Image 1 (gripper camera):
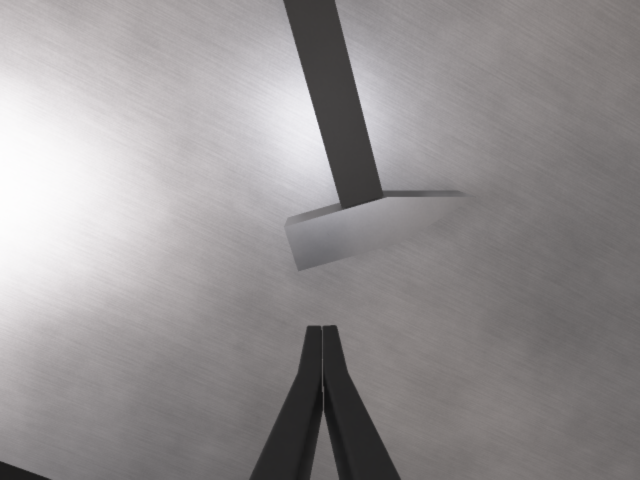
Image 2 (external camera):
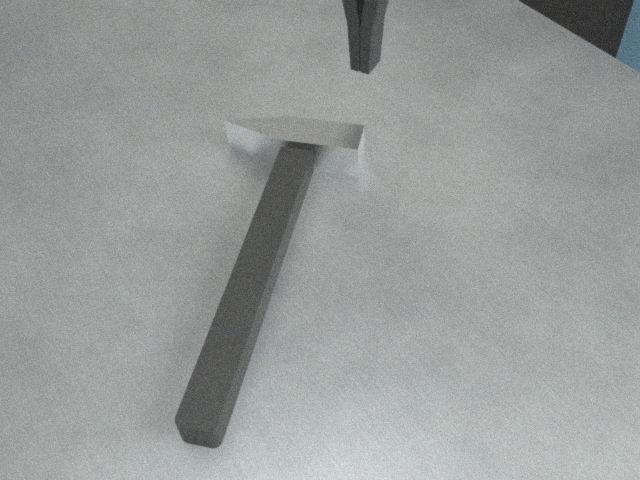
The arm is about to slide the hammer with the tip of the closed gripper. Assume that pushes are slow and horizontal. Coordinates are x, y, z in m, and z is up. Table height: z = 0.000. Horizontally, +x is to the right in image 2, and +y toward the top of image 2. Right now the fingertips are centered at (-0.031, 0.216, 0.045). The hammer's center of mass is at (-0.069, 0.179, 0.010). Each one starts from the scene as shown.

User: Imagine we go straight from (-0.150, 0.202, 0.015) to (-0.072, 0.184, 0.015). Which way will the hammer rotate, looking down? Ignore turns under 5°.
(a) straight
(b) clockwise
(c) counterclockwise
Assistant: b

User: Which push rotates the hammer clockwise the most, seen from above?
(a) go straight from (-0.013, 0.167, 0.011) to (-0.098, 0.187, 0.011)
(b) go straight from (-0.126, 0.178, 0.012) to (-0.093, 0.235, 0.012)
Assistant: (b)

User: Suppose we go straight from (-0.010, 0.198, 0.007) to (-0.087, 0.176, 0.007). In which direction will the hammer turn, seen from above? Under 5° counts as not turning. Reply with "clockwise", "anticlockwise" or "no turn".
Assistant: anticlockwise

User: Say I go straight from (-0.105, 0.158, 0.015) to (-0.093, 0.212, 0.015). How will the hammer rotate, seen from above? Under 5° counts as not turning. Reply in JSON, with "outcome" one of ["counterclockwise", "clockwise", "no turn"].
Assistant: {"outcome": "clockwise"}

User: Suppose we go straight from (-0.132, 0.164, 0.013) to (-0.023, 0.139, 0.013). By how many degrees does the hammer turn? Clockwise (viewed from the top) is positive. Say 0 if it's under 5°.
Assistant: -66
